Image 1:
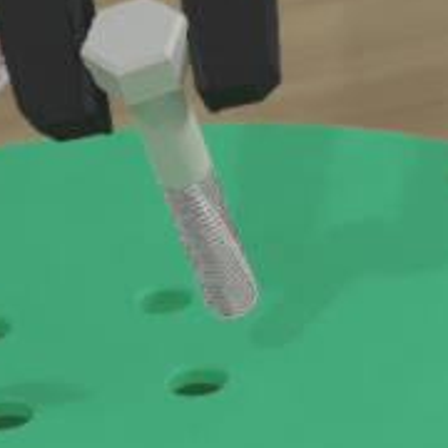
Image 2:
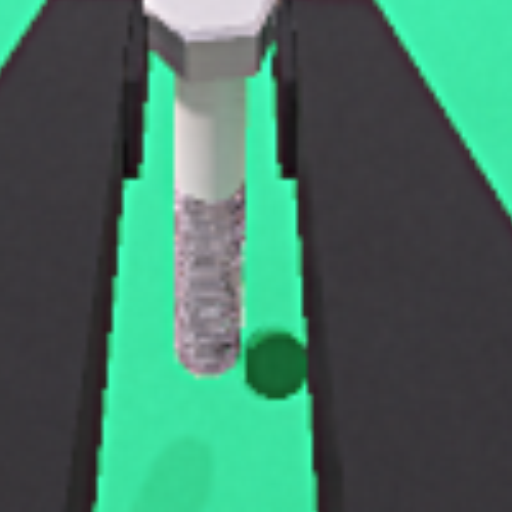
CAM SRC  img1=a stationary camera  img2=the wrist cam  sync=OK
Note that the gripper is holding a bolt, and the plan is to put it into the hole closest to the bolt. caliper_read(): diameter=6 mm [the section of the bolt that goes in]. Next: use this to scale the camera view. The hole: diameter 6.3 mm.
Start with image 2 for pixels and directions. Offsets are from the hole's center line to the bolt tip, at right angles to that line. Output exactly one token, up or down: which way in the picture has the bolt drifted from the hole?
down
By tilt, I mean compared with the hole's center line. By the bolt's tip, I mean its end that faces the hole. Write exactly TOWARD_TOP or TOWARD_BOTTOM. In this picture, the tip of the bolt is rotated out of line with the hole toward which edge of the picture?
TOWARD_BOTTOM
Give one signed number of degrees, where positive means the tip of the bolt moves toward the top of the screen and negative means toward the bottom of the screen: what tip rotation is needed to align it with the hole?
24
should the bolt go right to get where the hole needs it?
yes
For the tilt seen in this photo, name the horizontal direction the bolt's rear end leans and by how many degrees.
Right, 9°
